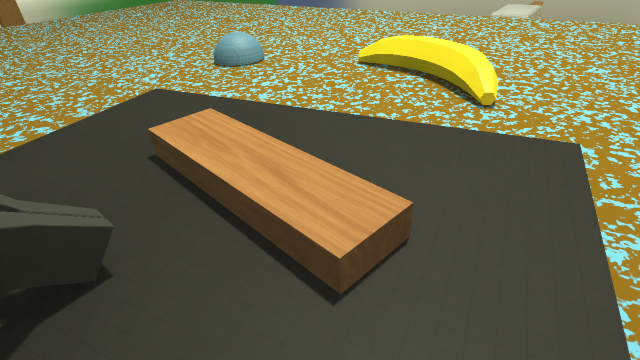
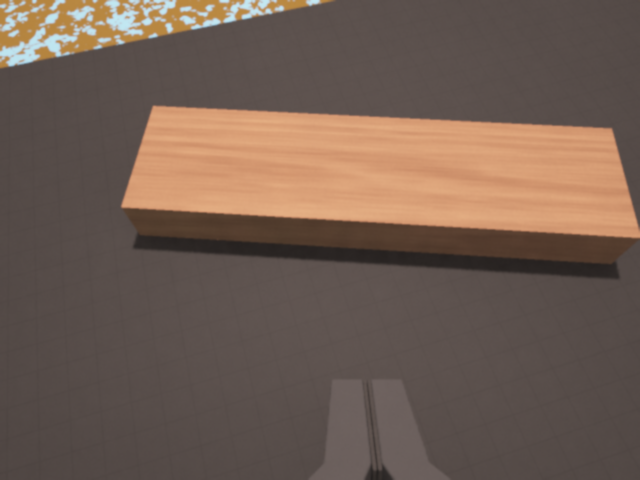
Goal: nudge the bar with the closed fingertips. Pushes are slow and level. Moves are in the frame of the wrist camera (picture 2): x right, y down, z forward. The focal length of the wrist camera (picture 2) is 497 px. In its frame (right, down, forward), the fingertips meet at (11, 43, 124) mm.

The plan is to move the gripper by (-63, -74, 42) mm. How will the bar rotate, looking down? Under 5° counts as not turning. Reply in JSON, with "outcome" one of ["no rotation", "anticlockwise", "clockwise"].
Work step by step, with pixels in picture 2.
The push goes from (365, 413) to (165, 147).
In picture 2, it goes mostly up.
The center of mass is at (374, 182). Projected to the push's height, it's at (374, 177).
The push's line passes left of the center of mass.
Pushing up, left of the center of mass, turns it clockwise.
Answer: {"outcome": "clockwise"}

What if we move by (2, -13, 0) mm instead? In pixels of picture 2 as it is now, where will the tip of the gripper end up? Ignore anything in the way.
(373, 362)

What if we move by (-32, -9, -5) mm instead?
(234, 382)

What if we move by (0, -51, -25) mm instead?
(376, 204)

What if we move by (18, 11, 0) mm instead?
(436, 456)
